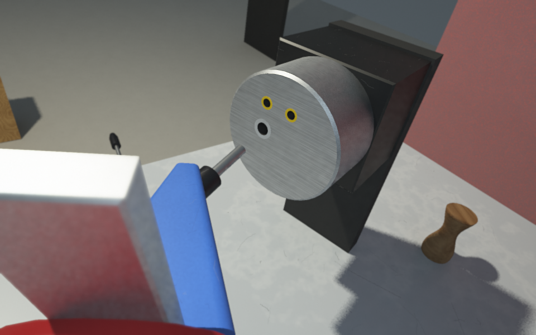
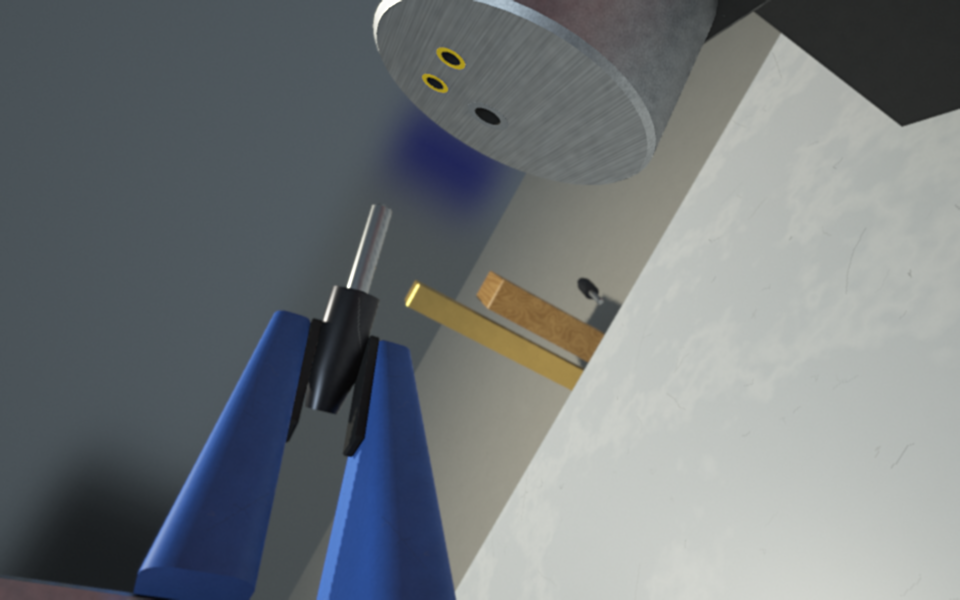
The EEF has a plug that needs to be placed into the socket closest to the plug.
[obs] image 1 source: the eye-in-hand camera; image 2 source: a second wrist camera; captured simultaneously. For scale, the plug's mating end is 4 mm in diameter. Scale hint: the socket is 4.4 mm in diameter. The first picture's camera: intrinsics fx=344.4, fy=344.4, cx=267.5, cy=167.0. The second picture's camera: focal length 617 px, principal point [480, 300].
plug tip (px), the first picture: [242, 148]
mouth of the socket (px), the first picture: [291, 115]
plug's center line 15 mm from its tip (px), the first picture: [216, 171]
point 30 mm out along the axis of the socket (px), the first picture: [246, 138]
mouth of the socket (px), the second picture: [450, 58]
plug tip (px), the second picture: [383, 206]
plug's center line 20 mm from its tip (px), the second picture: [353, 304]
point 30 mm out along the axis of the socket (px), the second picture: [384, 183]
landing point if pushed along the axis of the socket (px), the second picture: [460, 58]
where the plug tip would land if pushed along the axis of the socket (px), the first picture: [294, 120]

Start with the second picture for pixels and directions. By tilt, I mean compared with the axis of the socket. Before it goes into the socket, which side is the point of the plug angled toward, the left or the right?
It's angled toward the left.

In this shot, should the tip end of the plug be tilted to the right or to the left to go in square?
It should be tilted to the right.

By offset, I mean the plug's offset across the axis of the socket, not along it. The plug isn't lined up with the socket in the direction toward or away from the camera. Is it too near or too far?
Too near

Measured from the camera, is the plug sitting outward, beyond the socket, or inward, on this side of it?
Inward

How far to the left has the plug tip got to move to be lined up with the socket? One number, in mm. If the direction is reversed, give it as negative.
1.7

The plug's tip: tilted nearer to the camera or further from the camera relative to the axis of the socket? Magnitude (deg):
5° further

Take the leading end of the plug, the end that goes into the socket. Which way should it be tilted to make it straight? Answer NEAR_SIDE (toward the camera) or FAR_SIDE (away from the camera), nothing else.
NEAR_SIDE

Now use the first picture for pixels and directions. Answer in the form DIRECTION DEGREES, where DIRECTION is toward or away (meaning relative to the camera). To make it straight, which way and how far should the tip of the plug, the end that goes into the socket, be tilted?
away 3

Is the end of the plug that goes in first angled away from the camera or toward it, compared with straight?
toward
